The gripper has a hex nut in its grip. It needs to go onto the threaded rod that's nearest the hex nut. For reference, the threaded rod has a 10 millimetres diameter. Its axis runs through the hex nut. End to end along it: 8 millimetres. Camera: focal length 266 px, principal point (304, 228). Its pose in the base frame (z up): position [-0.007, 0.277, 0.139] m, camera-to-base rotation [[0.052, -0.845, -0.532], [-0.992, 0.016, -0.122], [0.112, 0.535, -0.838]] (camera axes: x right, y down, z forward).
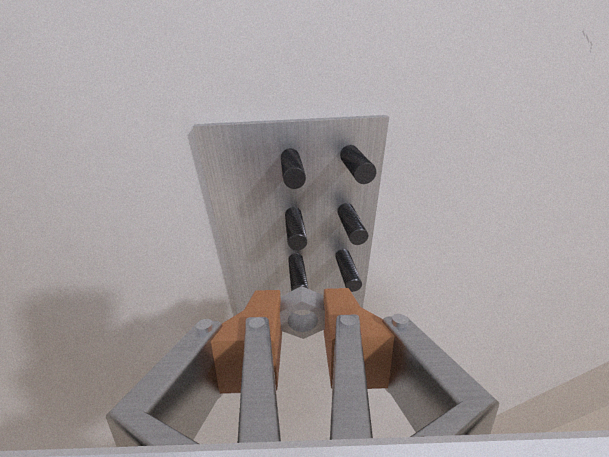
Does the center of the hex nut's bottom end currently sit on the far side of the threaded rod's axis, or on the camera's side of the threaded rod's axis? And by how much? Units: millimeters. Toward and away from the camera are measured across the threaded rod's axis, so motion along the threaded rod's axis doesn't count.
far side, 5.1 mm
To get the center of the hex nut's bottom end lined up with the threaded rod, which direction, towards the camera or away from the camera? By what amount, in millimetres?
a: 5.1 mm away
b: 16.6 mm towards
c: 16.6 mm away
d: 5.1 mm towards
d
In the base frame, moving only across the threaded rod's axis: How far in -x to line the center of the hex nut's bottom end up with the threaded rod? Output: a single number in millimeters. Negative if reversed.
-5.3
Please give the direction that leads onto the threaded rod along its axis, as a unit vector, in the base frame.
[0.00, 0.00, -1.00]
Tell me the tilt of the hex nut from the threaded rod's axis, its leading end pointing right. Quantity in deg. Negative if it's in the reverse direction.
4
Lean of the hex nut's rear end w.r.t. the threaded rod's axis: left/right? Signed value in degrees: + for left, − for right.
4
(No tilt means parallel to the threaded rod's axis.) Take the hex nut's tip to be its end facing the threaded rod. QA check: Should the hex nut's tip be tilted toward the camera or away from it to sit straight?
The tip should be tilted 6° toward the camera.
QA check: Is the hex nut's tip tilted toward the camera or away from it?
The tip is tilted 6° away from the camera.
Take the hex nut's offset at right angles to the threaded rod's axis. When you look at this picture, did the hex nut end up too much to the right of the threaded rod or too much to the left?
left
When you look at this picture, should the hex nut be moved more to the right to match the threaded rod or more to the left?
right
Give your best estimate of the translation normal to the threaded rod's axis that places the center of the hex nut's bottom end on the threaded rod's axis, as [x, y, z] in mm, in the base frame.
[5.3, -1.1, 0.0]
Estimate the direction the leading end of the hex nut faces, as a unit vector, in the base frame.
[-0.09, -0.09, -0.99]
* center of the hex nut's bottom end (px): (302, 304)
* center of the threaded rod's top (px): (297, 242)
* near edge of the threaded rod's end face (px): (296, 234)
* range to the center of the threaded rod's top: 12.9 cm
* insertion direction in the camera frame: [-0.11, -0.53, 0.84]
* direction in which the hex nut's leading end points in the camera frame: [-0.02, -0.45, 0.89]
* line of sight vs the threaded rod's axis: 36°
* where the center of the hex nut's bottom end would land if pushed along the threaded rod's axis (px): (295, 251)
